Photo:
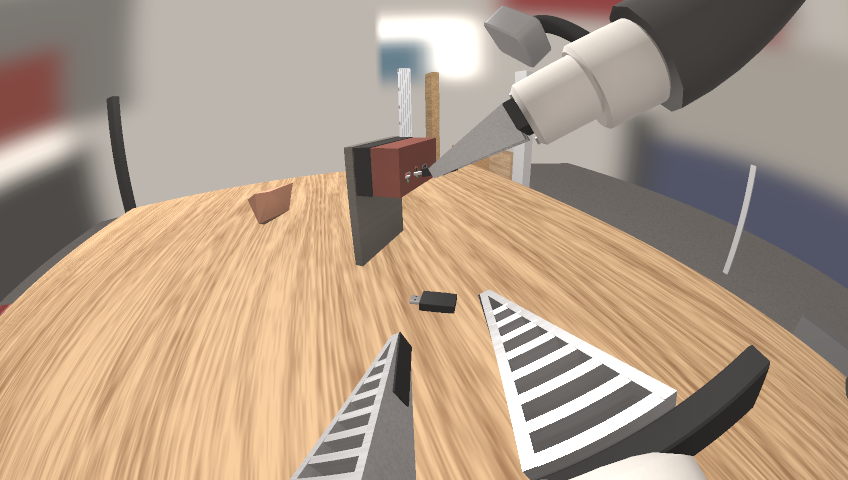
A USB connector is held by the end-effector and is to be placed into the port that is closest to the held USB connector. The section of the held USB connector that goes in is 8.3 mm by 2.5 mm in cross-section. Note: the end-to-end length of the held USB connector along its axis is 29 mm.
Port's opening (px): [407, 175]
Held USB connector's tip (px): [415, 173]
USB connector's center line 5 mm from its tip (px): [422, 172]
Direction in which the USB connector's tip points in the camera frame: [-0.94, 0.10, 0.34]
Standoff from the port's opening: 6 mm
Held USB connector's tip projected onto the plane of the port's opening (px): [408, 173]
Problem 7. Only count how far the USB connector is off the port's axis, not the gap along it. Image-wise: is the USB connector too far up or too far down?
Too far up
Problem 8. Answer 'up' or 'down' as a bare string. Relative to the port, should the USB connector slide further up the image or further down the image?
down
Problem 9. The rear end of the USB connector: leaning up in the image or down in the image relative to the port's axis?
Up
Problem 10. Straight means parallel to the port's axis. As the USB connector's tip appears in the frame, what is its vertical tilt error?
Tip tilted down
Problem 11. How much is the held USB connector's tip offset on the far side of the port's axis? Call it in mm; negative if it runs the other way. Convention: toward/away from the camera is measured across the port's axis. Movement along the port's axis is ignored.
1
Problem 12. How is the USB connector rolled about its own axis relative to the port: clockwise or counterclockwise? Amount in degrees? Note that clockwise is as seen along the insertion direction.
Unclear from this view: somewhere between 14 degrees clockwise and 26 degrees counterclockwise. A closer look or another angle would help.
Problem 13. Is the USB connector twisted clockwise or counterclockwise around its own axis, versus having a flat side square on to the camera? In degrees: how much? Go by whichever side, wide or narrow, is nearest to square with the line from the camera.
Hard to tell from this view: somewhere between 24 degrees clockwise and 17 degrees counterclockwise. A closer look or another angle would help.
